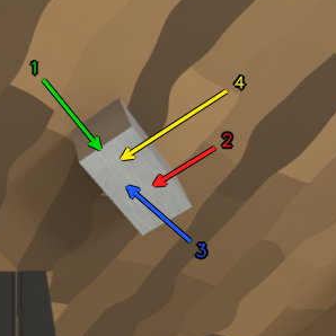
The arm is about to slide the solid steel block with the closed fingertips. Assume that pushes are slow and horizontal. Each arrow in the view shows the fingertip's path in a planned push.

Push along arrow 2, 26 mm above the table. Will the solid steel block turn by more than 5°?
Yes
